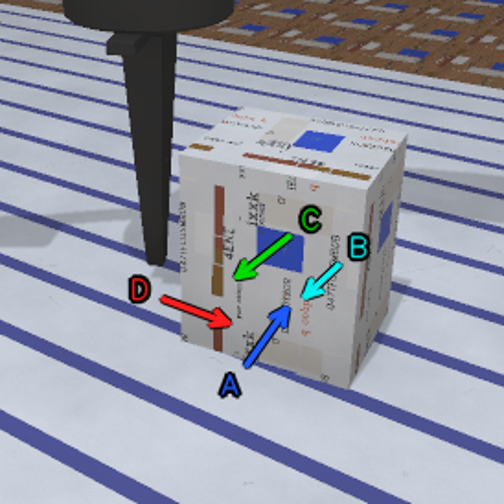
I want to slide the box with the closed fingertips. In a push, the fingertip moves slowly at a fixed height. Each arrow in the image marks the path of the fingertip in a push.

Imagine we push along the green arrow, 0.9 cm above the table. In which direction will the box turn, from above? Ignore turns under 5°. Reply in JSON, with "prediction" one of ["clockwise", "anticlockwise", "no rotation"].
{"prediction": "anticlockwise"}
